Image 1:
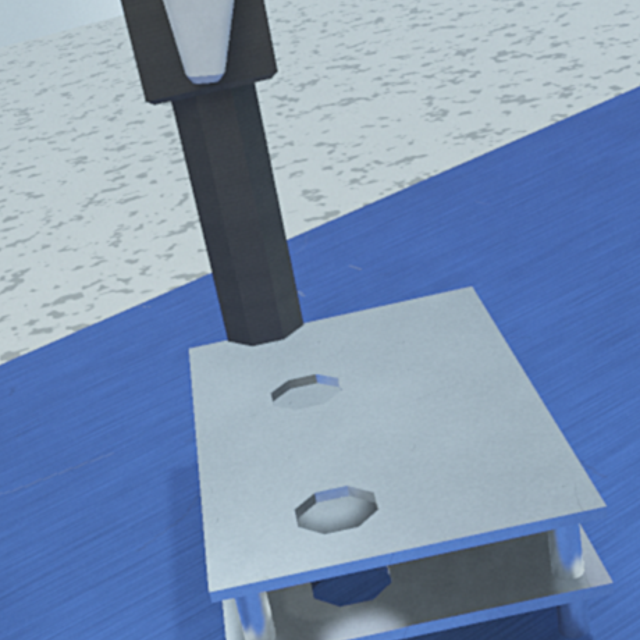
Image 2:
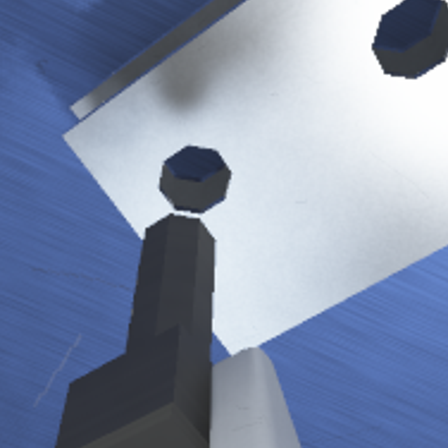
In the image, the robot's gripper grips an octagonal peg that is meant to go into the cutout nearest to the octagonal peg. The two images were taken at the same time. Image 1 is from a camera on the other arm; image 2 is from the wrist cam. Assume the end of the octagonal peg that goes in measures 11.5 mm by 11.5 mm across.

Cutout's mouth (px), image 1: (336, 509)
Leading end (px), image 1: (264, 326)
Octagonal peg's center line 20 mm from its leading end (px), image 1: (236, 200)
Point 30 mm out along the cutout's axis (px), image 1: (301, 342)
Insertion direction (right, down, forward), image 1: [0.20, 0.85, 0.49]
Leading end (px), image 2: (177, 247)
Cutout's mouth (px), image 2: (194, 180)
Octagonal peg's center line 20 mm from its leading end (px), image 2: (170, 318)
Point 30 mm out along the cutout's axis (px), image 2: (193, 259)
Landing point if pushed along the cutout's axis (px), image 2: (181, 159)
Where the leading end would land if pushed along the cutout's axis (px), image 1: (305, 515)
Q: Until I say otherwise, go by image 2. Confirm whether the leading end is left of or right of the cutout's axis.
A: Left
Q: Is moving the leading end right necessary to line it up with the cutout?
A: Yes
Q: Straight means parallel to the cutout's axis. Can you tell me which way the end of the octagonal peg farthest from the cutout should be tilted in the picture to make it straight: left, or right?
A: Right
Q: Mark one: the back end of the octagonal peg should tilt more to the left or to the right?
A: right
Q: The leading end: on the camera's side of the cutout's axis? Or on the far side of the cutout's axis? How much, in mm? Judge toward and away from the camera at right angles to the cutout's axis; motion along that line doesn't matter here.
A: 4.2 mm to the camera's side
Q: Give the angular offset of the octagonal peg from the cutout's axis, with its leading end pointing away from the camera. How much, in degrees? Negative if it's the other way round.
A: -1
